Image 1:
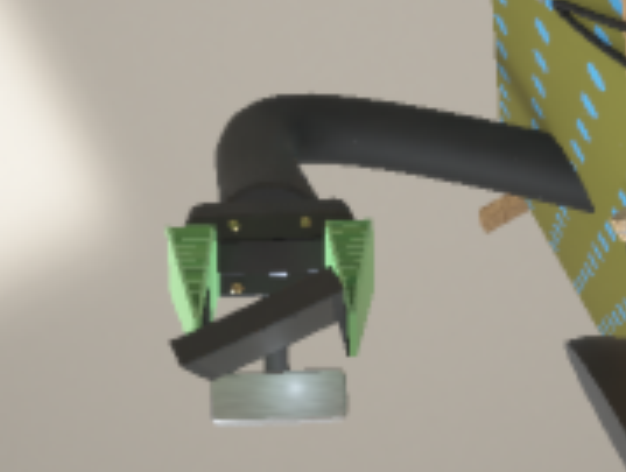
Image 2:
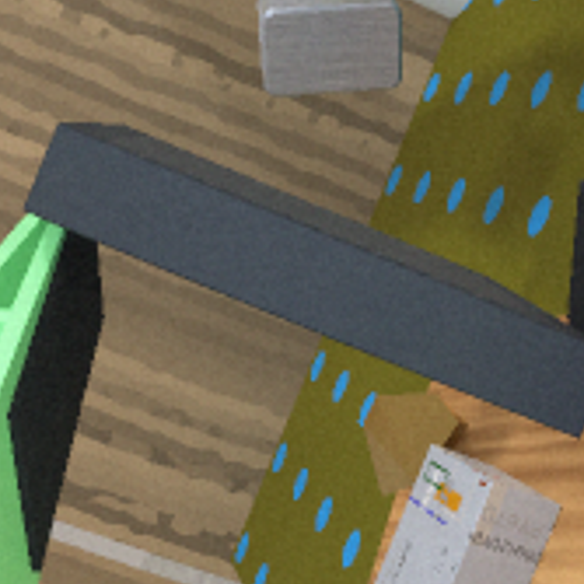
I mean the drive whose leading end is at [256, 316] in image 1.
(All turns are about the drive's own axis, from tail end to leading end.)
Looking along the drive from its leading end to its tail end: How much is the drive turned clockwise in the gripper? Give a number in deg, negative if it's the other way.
-22.9
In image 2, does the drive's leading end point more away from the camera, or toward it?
Away
